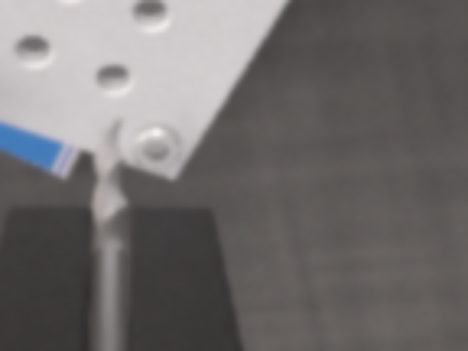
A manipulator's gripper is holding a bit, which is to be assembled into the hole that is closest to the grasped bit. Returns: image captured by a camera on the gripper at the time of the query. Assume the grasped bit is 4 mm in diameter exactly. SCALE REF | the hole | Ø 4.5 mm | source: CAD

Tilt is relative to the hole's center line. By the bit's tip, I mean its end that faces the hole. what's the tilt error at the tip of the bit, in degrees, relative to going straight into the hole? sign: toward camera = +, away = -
-9.5°
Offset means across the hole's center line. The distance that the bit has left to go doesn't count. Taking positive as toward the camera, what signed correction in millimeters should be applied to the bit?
+1 mm
